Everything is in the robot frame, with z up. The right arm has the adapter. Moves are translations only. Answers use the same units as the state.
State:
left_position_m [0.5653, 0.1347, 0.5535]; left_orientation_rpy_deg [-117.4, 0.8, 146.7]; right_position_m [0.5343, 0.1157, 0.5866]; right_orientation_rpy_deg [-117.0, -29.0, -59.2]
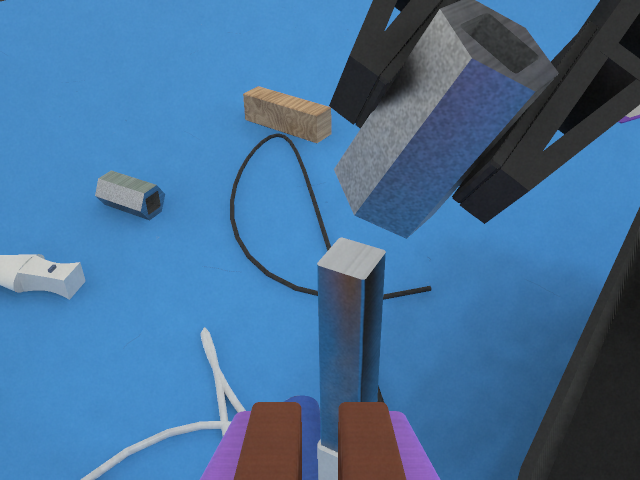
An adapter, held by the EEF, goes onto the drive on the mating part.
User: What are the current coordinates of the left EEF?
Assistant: [0.5653, 0.1347, 0.5535]
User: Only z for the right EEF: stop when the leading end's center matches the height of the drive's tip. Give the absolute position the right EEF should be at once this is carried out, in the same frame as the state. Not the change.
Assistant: [0.5343, 0.1157, 0.5741]
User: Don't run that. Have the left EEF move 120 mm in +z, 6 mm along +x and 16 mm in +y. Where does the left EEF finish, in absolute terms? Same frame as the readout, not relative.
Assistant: [0.5713, 0.1507, 0.6735]
